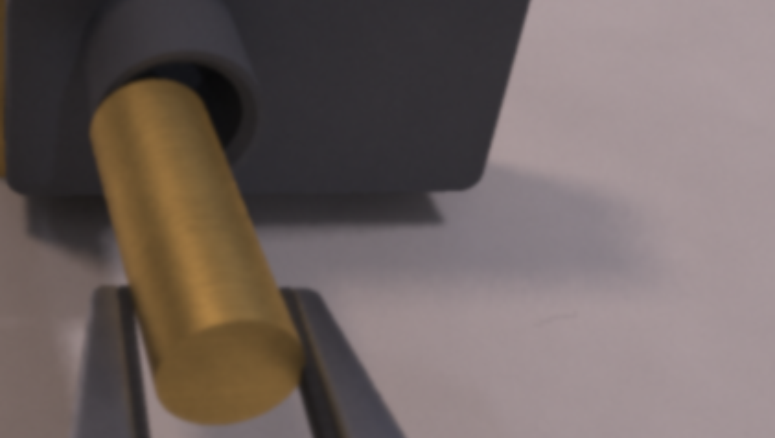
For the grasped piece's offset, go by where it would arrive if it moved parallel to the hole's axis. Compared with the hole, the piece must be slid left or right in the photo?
Right
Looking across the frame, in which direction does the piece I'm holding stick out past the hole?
To the left.
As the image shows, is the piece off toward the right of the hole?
No
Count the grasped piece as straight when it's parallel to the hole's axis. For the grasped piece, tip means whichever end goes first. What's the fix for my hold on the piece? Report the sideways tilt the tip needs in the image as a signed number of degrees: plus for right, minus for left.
3.2°
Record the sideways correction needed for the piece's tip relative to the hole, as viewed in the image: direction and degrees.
Right, 3.2°
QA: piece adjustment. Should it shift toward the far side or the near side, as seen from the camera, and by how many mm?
Far side, 1.4 mm
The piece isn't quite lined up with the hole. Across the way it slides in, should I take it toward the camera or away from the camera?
away
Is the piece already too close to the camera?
Yes
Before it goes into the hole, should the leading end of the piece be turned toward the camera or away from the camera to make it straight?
away
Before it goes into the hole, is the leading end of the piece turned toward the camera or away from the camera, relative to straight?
toward
